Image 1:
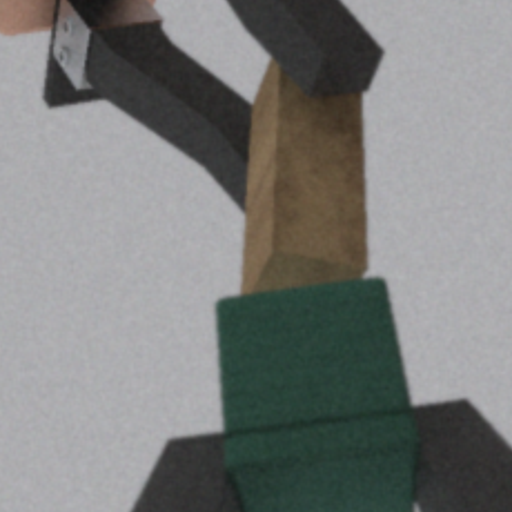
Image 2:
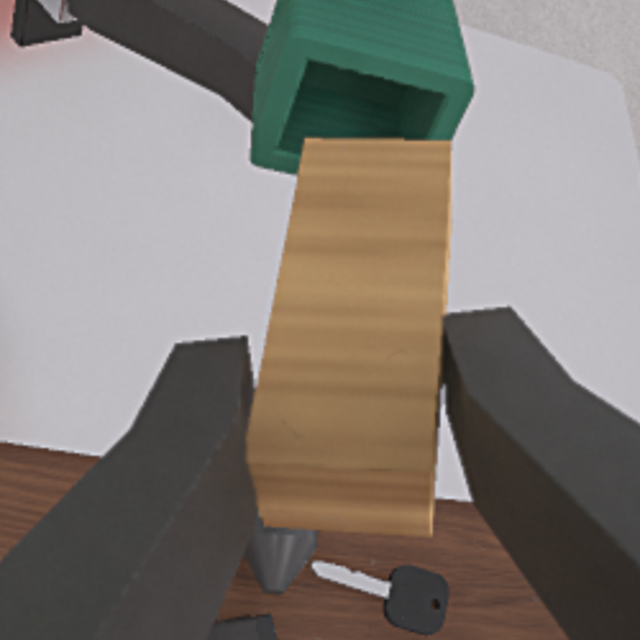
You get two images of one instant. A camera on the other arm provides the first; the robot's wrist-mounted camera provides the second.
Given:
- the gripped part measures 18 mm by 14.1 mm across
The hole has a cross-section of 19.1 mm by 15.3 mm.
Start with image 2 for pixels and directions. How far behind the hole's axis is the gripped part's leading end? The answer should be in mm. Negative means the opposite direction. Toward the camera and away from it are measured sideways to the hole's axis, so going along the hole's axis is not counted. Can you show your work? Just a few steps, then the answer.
Image 2: tip at (381, 180), hole at (360, 124)
Image 1: tip at (301, 293), hole at (307, 345)
Let g be the gap along the axis, d the offset away from image 2's camera, and s the offset to the right in image 2
s ≈ 2.1 mm
In image 2 it looks 7.2 mm out along the axis: 0.59 g + 0.81 d - 0.01 s = 7.2
In image 1 it looks 7.7 mm out along the axis: 0.82 g - 0.22 d - 0.53 s = 7.7
Solving: g = 11.0 mm, d = 0.9 mm
Answer: 0.9
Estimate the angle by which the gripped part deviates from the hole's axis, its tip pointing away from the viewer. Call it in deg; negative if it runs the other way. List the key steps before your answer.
Tip at (381, 180)
30 mm back along its center line: (357, 375)
If it were straight, that would be at (396, 360)
The difference has a component of 14.8 px away from the viewer
At about 6.02 px/mm, that's 14.8 / 6.02 = 2.5 mm
Its rear end leans asin(2.5 / 30) = 5° that way, so its tip points toward the viewer
Answer: -5
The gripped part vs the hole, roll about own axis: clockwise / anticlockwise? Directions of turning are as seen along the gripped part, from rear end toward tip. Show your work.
Across its tip, its midline runs from (311, 178) to (451, 181)
Matched to the hole, that would run from (313, 159) to (446, 200)
So it's rolled about 22° anticlockwise
Answer: Anticlockwise
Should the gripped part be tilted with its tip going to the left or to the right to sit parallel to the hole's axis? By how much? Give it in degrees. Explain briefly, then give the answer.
Tip at (381, 180)
30 mm back along its center line: (357, 375)
If it were straight, that would be at (396, 360)
The difference has a component of 40.5 px to the left
At about 9.37 px/mm, that's 40.5 / 9.37 = 4.3 mm
Its rear end leans asin(4.3 / 30) = 8° that way, so its tip points to the right
Answer: 8° left
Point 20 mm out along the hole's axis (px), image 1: (293, 237)
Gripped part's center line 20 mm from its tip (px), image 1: (302, 187)
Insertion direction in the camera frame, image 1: [0.10, 0.84, -0.53]
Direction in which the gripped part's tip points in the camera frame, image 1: [-0.02, 0.90, -0.43]
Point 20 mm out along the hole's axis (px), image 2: (367, 223)
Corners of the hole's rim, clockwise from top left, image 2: (308, 62), (446, 97), (407, 182), (276, 151)
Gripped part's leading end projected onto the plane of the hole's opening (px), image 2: (376, 128)
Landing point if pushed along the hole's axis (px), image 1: (309, 354)
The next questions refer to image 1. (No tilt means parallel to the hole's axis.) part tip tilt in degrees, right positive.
-8
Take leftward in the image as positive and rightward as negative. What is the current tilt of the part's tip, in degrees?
8°
